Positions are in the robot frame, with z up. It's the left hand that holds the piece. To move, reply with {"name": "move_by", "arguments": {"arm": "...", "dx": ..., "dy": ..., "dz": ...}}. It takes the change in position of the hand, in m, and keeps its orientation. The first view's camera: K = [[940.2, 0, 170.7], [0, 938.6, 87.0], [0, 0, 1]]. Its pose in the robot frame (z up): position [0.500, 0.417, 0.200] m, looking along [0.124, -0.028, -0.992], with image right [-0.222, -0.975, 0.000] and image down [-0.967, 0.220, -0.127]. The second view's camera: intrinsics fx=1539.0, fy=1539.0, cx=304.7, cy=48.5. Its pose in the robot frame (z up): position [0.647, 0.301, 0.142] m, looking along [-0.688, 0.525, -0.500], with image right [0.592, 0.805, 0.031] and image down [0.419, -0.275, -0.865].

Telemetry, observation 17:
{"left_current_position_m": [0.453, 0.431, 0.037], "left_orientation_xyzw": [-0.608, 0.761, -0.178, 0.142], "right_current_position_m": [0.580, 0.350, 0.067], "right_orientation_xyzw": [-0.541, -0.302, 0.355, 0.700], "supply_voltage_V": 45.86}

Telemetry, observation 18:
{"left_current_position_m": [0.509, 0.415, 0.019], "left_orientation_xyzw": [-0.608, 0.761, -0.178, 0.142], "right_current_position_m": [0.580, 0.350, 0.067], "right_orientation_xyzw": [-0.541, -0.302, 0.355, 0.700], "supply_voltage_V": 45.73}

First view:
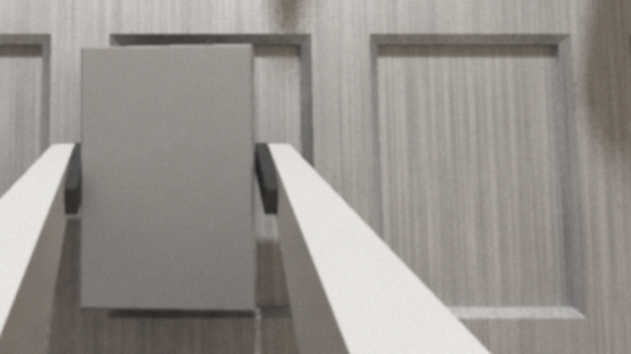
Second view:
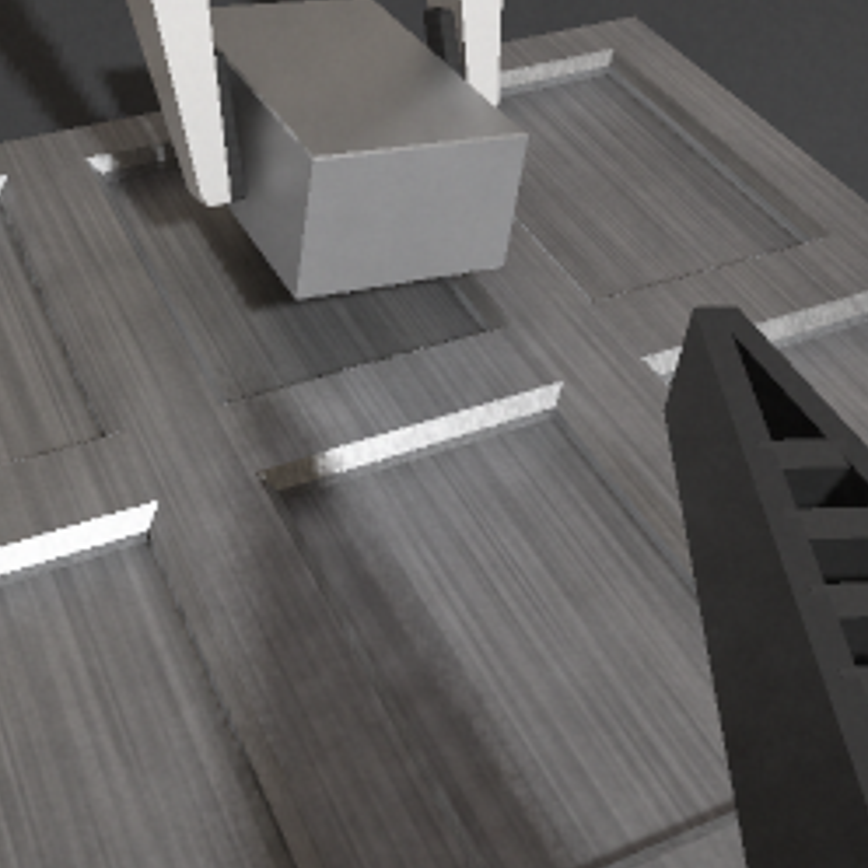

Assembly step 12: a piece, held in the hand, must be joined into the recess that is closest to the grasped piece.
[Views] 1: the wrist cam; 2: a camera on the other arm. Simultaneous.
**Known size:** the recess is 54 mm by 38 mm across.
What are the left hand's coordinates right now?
[0.509, 0.415, 0.019]
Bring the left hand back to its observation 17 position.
{"name": "move_by", "arguments": {"arm": "left", "dx": -0.056, "dy": 0.016, "dz": 0.018}}
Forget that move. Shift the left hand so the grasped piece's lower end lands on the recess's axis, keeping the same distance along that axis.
{"name": "move_by", "arguments": {"arm": "left", "dx": -0.001, "dy": -0.007, "dz": 0.000}}
